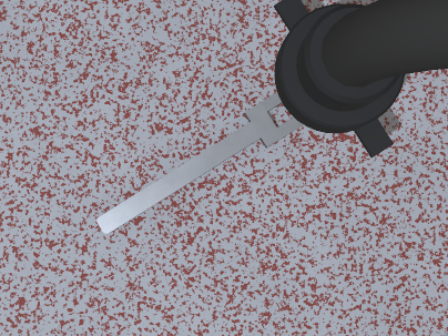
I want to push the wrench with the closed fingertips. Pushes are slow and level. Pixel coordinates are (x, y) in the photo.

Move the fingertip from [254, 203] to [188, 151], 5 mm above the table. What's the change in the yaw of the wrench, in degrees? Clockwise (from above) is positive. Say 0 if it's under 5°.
0
